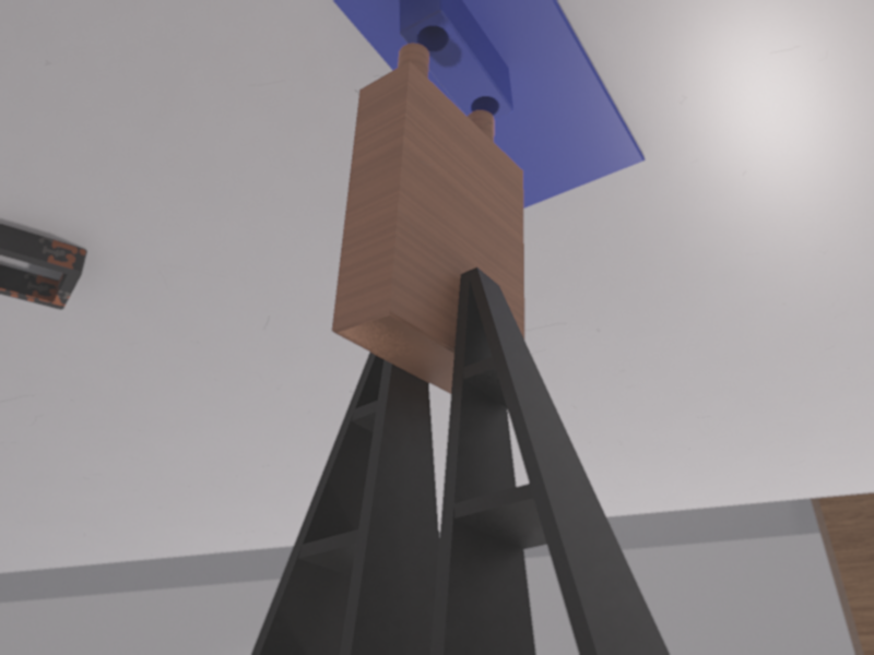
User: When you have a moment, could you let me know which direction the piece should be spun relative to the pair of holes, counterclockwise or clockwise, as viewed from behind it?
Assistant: Clockwise
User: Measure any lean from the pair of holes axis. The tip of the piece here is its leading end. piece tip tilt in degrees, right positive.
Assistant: 5
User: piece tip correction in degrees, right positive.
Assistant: -5
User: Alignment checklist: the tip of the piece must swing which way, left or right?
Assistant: left
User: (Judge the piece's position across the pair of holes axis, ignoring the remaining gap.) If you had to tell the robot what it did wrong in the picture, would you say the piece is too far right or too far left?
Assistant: I'd say it's too far left.
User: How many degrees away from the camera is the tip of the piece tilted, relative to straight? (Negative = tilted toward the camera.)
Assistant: -3°
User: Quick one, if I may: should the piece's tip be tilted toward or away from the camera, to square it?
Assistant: Away
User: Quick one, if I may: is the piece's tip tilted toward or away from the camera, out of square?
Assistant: Toward
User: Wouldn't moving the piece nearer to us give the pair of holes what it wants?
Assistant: No
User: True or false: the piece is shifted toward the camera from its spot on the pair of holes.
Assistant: True
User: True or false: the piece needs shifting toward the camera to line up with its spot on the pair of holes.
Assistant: False
